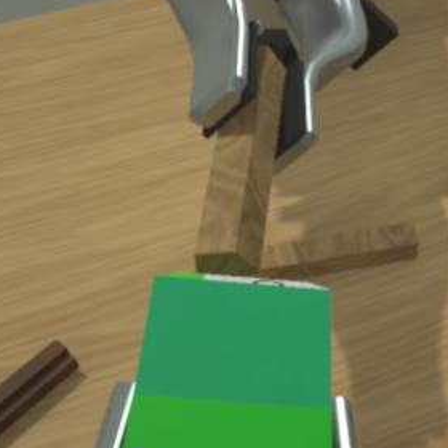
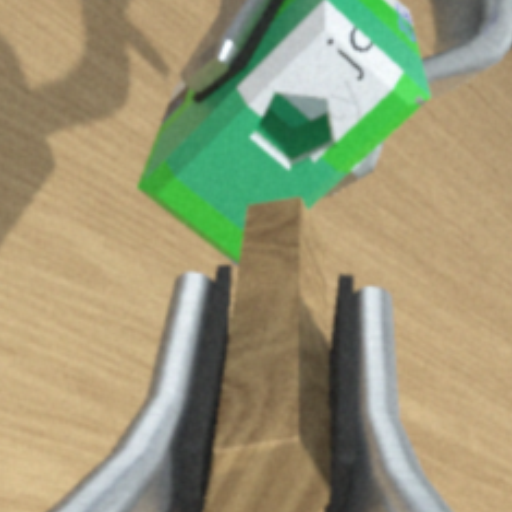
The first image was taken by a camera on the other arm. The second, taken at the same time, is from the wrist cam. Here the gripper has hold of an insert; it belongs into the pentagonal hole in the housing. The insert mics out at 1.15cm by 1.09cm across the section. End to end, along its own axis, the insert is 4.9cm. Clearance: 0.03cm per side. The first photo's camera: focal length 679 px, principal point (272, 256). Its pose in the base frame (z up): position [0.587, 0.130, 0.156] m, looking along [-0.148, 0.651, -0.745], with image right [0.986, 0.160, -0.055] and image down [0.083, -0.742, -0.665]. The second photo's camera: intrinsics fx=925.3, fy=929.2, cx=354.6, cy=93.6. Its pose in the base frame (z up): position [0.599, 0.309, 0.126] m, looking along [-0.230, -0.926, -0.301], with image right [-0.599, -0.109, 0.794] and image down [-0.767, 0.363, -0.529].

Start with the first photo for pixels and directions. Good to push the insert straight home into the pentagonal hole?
Not yet. Swing the insert's tail end 3° left and 5° away from the camera, pivoting on its tip. Turn it 17° clockwise, as seen from its tail end. Move the insert 4 mm right and 7 mm towards the camera. Then guide it straight in.

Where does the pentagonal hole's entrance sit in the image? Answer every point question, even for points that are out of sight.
(244, 333)

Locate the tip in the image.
(223, 268)

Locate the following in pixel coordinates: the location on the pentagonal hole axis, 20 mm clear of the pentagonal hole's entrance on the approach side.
(252, 227)

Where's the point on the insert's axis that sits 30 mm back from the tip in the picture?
(245, 134)

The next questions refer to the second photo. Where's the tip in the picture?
(280, 233)

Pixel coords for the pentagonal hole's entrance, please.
(295, 129)

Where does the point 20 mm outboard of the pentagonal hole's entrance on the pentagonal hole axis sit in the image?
(290, 197)

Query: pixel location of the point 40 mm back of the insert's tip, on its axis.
(269, 425)

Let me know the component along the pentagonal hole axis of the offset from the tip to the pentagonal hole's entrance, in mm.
16 mm

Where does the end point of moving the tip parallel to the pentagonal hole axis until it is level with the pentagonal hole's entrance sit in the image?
(285, 175)

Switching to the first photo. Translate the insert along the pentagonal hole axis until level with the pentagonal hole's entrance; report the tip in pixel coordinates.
(215, 353)
